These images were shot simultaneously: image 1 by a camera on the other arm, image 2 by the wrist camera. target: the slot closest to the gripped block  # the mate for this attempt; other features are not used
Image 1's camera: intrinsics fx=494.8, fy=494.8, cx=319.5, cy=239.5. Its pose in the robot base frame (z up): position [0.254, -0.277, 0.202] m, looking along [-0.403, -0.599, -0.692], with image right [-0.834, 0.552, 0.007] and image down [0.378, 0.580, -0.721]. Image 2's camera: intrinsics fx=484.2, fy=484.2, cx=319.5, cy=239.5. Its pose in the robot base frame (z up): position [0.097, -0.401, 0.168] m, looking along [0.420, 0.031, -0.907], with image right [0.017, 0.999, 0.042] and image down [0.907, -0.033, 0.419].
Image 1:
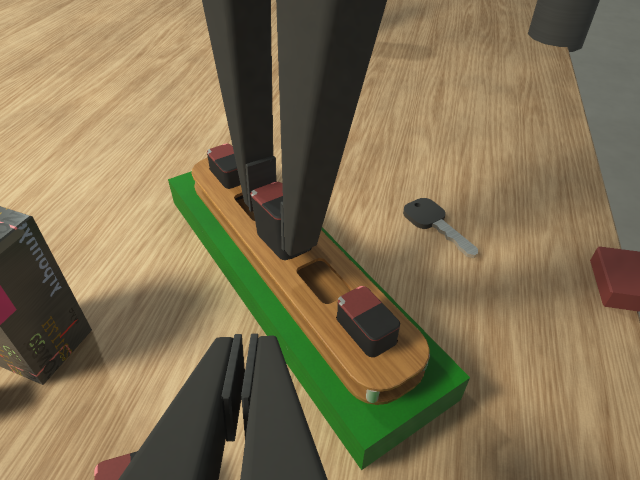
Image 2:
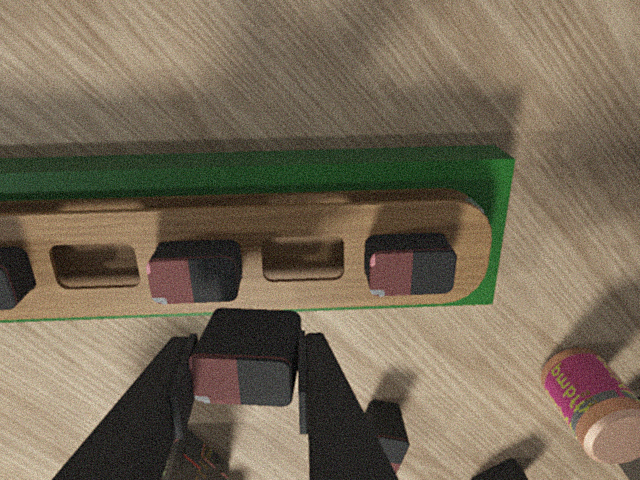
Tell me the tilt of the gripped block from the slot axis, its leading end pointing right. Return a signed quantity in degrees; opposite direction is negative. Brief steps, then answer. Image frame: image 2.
Leading end at (258, 330)
20 mm back along its center line: (242, 376)
If it were straight, that would be at (252, 376)
The difference has a component of 9.7 px left
At about 4.0 px/mm, that's 9.7 / 4.0 = 2.4 mm
Its back end leans asin(2.4 / 20) = 7° that way, so its leading end points right
=> 7
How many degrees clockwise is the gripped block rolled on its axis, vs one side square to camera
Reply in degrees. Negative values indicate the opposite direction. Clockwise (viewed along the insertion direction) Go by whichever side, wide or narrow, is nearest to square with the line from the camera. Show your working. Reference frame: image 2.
Across its leading end, its midline runs from (216, 328) to (300, 331)
Square to the camera, that would run from (217, 317) to (298, 342)
So it's rolled about 19° counterclockwise
=> -19
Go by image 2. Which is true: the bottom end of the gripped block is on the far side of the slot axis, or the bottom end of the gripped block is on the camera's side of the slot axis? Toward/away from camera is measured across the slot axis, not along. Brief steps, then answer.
Image 2: leading end at (258, 330), slot at (303, 259)
Image 1: leading end at (283, 241), slot at (323, 280)
Let g be the gap along the axis, d the offset away from image 2's camera, and s the offset to the right in image 2
s ≈ -12.4 mm
In image 2 it looks 20.0 mm out along the axis: 0.46 g + 0.89 d + 0.08 s = 20.0
In image 1 it looks 16.7 mm out along the axis: 0.66 g - 0.36 d - 0.66 s = 16.7
Solving: g = 20.1 mm, d = 13.2 mm
=> far side
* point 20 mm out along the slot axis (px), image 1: (323, 249)
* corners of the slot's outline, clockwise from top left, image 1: (293, 269), (321, 256), (354, 291), (325, 306)
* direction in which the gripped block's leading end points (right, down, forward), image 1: [0.06, 0.79, 0.61]
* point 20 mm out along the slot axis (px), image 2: (303, 292)
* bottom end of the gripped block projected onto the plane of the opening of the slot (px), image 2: (262, 293)
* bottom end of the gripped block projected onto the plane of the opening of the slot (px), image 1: (285, 272)
